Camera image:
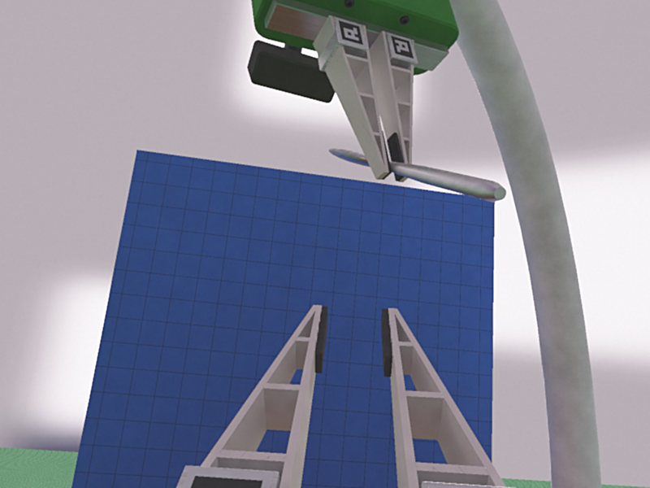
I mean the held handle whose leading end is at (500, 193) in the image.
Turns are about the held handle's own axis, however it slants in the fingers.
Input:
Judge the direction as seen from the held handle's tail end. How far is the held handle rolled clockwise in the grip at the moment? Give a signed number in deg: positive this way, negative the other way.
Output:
-9

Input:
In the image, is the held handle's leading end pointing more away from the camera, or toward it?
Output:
toward

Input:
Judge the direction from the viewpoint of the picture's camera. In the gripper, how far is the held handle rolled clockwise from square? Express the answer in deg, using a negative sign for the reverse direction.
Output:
+9
